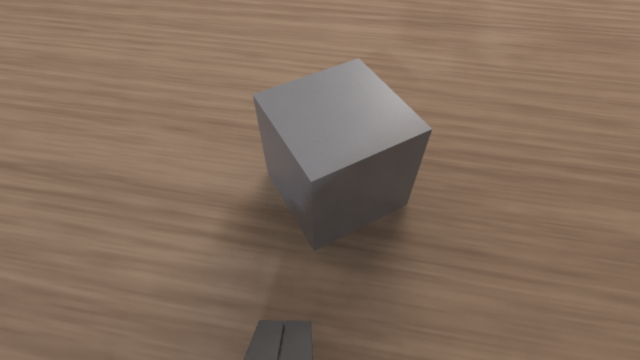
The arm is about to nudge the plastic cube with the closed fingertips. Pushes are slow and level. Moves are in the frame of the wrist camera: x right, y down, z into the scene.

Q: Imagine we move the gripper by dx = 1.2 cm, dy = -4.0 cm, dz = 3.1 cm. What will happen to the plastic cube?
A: It slides along with almost no turn.
